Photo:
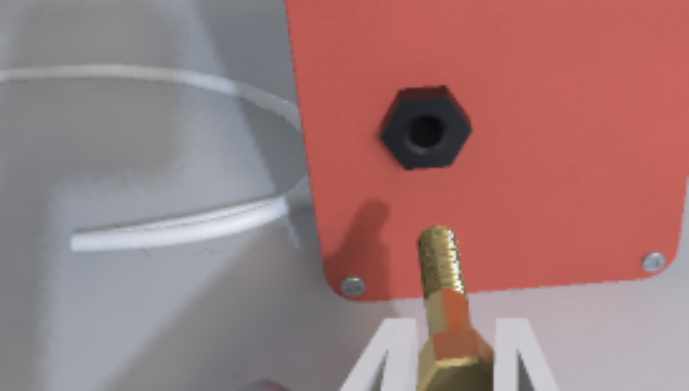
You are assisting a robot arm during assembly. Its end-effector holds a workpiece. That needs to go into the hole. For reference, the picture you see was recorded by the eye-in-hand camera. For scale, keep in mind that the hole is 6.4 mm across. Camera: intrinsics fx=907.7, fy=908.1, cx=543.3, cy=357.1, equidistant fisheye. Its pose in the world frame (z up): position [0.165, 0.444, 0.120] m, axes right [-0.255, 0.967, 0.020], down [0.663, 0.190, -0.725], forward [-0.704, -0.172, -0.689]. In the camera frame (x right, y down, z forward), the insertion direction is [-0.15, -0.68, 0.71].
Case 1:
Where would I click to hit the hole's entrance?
(425, 134)

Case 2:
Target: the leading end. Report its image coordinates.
(436, 240)

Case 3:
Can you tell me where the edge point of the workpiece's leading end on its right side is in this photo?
(455, 238)

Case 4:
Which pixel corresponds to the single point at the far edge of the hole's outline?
(427, 150)

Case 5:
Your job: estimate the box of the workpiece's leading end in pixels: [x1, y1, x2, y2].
[417, 224, 455, 256]

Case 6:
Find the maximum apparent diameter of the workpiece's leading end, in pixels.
39 px

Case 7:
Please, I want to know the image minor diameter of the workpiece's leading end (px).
31 px

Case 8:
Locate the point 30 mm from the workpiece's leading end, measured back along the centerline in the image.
(459, 383)

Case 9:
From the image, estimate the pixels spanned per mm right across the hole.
5.7

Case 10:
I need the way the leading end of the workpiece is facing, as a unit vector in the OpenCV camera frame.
[-0.18, -0.68, 0.71]

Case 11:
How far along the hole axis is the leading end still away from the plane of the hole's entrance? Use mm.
30.5 mm

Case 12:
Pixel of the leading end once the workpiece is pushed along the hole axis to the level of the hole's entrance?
(426, 139)

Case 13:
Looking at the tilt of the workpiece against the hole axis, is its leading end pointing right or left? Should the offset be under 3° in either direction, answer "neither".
neither

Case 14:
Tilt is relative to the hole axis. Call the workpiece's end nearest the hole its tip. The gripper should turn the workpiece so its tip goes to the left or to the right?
So the tip goes to the right.

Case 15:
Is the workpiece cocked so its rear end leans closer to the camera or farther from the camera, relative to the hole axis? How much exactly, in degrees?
farther, 0.3°

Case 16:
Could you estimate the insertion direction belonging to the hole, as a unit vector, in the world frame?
[-0.92, -0.40, 0.00]

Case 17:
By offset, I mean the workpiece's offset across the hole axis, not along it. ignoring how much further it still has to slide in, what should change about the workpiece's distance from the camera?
make it closer

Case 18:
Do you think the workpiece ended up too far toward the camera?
No

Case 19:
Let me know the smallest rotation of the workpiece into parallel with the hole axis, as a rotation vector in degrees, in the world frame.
[0, 0, -2]

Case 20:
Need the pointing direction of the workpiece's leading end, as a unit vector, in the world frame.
[-0.90, -0.43, 0.00]
